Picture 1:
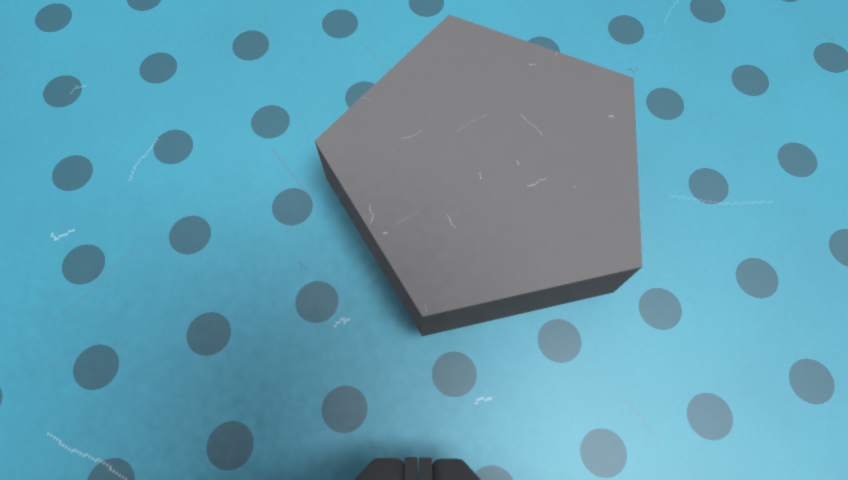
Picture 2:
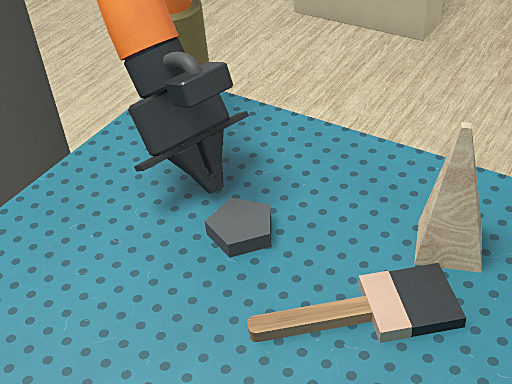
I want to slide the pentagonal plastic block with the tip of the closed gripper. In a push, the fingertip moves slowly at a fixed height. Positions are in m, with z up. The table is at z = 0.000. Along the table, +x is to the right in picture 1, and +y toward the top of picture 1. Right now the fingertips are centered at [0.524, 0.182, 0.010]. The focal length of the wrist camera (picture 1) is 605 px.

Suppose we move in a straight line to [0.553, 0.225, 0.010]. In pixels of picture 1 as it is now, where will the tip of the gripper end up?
[564, 238]

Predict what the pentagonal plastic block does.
It slides, and turns counterclockwise by about 15° (seen from above).
